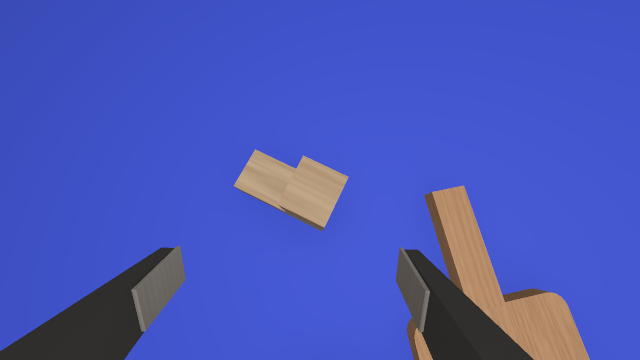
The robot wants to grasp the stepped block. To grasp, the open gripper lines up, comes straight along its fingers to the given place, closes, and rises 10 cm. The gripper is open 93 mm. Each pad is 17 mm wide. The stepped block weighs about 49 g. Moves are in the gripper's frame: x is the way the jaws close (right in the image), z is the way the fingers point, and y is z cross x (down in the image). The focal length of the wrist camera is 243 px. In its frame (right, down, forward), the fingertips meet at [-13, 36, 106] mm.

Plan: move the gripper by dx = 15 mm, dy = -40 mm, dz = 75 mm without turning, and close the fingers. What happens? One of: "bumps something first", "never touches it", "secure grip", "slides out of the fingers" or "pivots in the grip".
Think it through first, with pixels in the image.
Open fingertips: [256, 146] and [391, 147]
Their height above the table: 39 mm
Way in: clear.
The fingers overlap it by 27 mm from their tips.
They meet a corner or a slope.
That's too steep for friction to hold.
Answer: slides out of the fingers

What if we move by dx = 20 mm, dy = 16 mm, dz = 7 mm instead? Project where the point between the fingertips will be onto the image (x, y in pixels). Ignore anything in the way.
[334, 282]

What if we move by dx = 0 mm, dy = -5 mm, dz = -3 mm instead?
[290, 256]

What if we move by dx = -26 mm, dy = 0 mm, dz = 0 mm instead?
[231, 263]

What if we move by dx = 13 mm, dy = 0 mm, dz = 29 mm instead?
[320, 231]
